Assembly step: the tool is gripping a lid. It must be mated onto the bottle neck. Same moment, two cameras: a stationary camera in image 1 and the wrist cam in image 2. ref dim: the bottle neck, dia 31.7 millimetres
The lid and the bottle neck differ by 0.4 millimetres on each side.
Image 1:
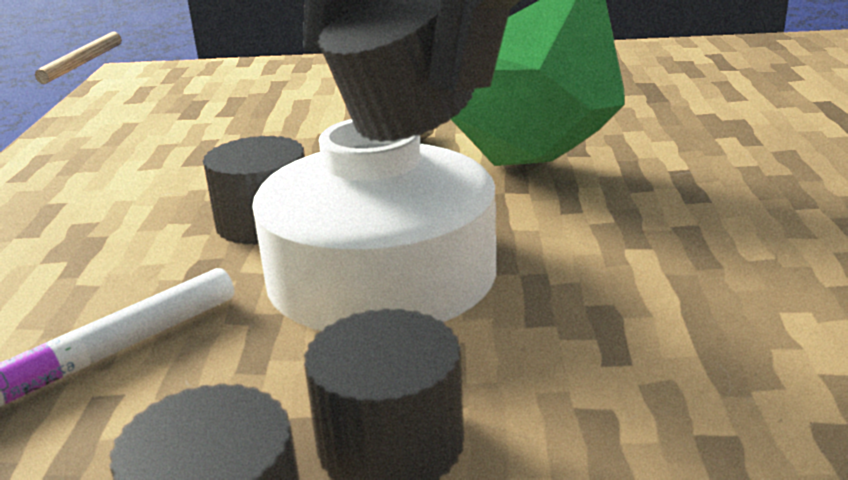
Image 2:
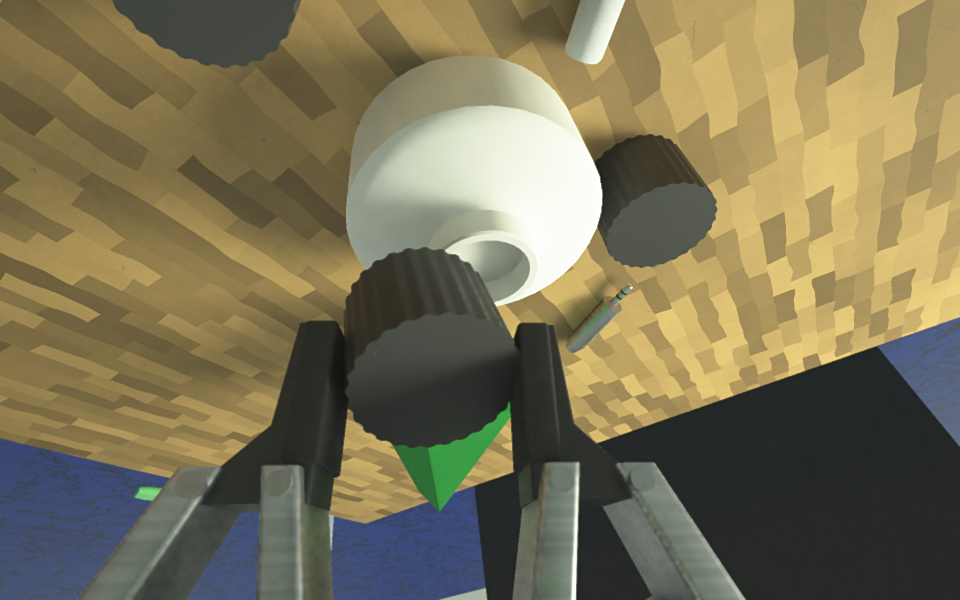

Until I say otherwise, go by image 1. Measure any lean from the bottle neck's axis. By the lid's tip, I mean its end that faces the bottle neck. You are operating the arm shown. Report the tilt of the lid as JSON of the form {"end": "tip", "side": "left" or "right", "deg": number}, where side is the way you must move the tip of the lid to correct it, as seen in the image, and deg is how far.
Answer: {"end": "tip", "side": "left", "deg": 16}
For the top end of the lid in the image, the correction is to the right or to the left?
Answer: right
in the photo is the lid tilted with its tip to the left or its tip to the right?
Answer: right
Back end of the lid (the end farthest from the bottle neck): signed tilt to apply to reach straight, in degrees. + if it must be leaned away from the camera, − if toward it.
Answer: 8°
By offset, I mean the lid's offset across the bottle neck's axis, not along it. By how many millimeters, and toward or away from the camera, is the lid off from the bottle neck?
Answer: 13.0 mm toward the camera.
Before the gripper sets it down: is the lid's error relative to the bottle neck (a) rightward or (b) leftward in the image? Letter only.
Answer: a
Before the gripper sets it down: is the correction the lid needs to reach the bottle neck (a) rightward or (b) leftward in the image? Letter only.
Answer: b
